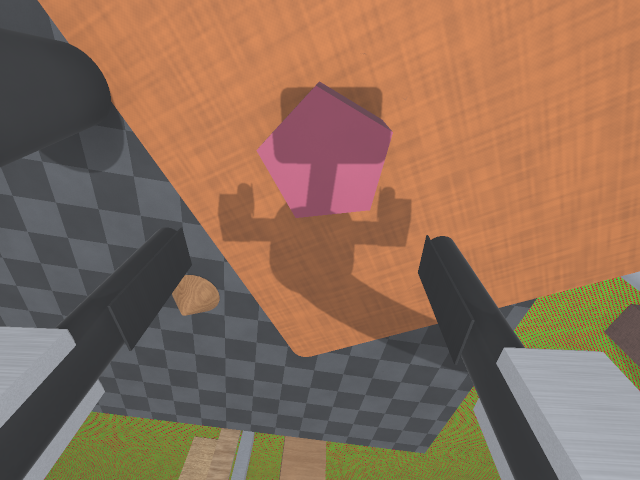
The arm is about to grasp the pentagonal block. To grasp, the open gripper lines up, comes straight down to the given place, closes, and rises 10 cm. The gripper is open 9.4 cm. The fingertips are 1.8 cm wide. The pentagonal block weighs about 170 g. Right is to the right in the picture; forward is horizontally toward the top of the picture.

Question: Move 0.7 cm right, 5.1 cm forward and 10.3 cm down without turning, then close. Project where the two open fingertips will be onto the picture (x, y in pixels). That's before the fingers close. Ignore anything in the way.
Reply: (251, 86) and (406, 89)

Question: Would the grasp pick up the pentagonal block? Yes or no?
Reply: No
